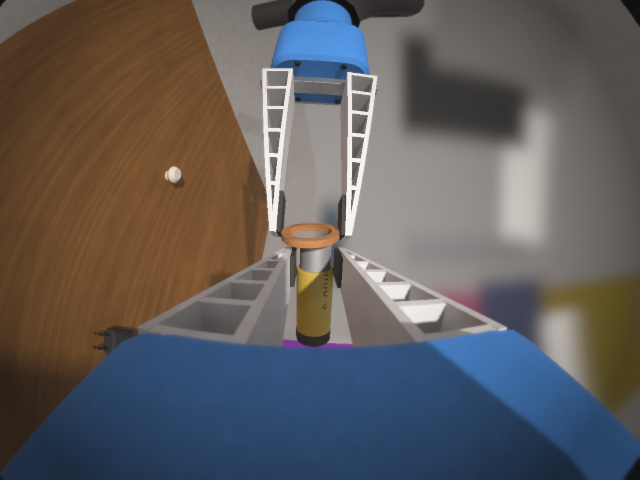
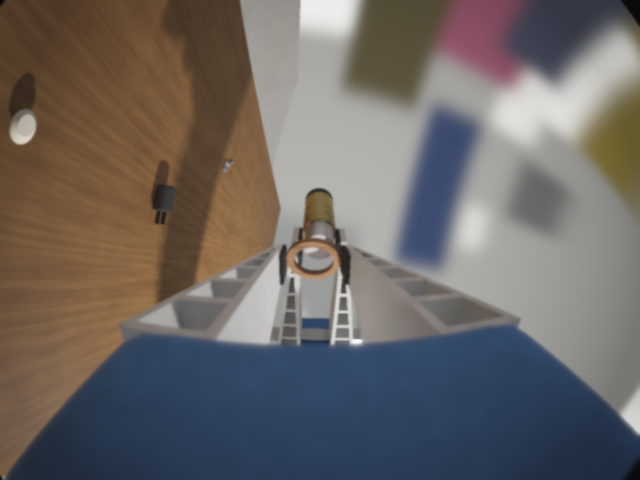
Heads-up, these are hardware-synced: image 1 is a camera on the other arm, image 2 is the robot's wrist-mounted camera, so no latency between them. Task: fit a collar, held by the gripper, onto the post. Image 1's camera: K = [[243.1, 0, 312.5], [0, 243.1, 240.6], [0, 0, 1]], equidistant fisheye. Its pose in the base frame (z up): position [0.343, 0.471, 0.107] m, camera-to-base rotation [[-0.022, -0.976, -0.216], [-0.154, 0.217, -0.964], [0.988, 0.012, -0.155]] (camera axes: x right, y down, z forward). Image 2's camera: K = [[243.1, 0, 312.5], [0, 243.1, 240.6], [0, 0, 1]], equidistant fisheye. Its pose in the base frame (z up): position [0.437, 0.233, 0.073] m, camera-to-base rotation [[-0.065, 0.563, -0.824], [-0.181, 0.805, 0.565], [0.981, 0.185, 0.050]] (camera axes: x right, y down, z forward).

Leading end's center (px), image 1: (310, 237)
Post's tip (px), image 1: (315, 241)
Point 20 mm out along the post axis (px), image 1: (316, 209)
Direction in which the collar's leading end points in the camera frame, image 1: [0.02, 0.94, 0.35]
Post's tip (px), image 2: (319, 247)
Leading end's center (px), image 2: (313, 257)
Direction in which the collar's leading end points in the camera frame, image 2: [0.06, -0.67, 0.74]
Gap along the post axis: 3.3 mm
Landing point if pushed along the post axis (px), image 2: (313, 254)
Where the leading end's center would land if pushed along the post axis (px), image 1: (310, 243)

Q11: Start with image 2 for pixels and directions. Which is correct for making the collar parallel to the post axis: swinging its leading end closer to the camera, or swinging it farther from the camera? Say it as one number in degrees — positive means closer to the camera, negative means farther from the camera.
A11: -8

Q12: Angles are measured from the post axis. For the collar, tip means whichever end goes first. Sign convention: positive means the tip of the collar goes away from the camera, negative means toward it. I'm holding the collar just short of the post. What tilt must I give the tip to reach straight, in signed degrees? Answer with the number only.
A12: 8

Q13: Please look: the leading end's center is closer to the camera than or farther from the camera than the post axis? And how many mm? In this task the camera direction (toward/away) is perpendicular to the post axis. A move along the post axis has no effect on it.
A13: Farther, 5.2 mm

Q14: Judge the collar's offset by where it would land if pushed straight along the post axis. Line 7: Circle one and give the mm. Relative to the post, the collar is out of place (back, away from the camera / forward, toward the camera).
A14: Back, away from the camera, 5.2 mm

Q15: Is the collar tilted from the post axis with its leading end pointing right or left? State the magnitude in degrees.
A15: Right, 2 degrees

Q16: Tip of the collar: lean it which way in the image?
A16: Left

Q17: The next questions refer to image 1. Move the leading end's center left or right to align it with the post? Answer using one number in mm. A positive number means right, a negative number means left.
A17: 3.3

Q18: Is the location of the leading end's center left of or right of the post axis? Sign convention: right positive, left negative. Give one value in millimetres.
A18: -3.3

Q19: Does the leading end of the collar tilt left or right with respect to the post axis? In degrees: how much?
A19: Right, 2 degrees

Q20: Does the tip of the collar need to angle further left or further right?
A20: Further left
